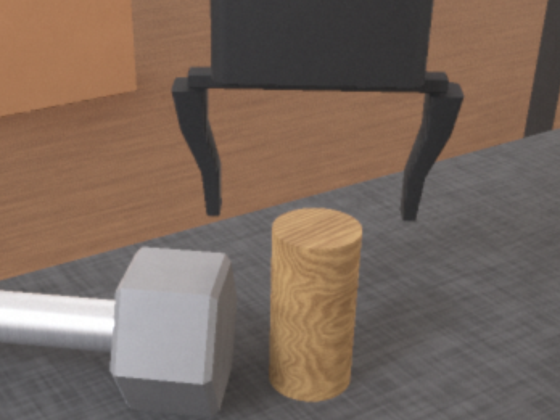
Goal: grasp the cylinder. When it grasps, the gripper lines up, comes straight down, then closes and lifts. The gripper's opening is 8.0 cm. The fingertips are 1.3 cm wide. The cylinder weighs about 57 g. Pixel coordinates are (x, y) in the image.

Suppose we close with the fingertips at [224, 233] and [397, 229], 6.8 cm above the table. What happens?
It slips out as the fingers close.
